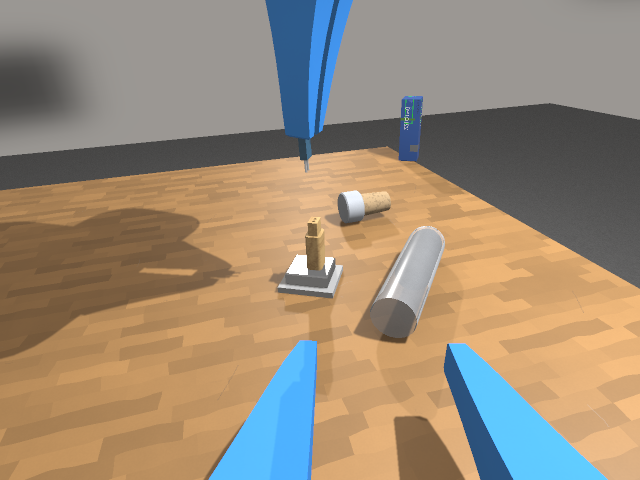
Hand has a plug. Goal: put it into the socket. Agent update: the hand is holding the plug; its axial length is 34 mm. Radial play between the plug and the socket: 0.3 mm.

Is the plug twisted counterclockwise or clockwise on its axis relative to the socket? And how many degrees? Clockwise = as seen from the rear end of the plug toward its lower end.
Hard to tell from this view: probably between 17 deg clockwise and 40 deg counterclockwise. A closer look or another angle would help.

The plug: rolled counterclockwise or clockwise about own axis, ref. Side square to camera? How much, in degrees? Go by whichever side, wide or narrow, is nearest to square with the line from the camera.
Unclear from this view: probably between 47 deg clockwise and 10 deg counterclockwise. A closer look or another angle would help.

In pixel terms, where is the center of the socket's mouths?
[314, 220]

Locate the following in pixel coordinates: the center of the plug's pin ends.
[307, 171]

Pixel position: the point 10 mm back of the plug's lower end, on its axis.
[305, 154]

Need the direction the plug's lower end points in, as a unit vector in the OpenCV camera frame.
[0.07, 0.88, 0.48]

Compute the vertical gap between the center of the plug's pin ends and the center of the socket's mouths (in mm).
31.5 mm

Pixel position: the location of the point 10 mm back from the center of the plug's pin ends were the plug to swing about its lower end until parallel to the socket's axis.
[306, 154]

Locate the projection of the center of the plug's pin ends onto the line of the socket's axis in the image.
[311, 171]

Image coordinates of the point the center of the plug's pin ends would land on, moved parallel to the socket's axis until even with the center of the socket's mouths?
[309, 219]

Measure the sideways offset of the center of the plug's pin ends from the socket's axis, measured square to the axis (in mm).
3.1 mm
